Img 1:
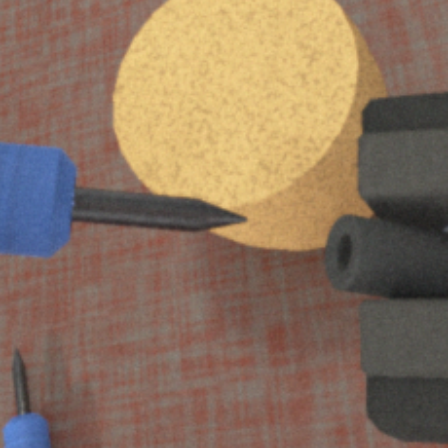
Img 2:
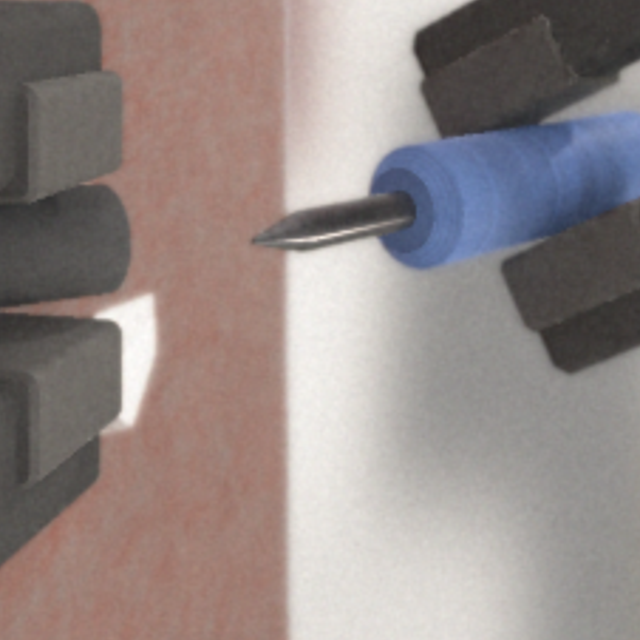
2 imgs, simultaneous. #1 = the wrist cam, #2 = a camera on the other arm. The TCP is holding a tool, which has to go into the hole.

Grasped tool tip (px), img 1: (246, 219)
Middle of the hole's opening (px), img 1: (340, 251)
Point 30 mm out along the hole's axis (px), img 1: (96, 210)
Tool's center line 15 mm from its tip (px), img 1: (116, 207)
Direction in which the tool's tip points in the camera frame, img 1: [0.99, 0.10, 0.05]
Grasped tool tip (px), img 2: (252, 241)
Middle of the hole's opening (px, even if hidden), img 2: (109, 238)
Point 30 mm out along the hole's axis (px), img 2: (401, 204)
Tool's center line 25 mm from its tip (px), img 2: (433, 203)
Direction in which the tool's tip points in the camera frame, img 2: [-0.65, 0.04, -0.75]
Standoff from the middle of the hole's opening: 13 mm
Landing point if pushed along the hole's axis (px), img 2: (117, 258)
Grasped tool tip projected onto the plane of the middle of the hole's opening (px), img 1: (346, 237)

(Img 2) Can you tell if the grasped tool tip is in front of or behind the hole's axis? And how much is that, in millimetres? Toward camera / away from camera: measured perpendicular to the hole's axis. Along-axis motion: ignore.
In front, 1 mm

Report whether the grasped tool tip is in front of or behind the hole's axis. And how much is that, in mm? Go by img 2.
In front, 1 mm

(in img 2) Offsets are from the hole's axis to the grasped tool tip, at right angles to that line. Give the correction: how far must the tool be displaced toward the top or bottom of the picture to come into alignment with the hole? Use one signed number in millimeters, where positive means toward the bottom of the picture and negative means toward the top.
-2 mm

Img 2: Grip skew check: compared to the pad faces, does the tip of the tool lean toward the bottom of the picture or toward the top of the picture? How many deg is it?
Up, 3.9°

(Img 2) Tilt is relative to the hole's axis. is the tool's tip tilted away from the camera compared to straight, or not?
no

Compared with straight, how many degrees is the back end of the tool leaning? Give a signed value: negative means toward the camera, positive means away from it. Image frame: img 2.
+12.5°

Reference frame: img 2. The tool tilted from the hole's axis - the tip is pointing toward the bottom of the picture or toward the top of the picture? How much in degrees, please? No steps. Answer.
Down, 3.5°

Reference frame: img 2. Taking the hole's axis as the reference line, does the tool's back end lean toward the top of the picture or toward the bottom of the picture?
Up

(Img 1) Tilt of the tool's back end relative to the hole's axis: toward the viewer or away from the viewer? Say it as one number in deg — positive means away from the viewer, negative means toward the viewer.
+12.3

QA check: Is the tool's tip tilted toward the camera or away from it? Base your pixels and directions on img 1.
The tip is tilted 12.3° toward the camera.

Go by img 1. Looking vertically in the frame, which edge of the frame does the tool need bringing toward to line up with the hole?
The bottom edge

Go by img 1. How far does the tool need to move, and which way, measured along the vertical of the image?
2 mm toward the bottom
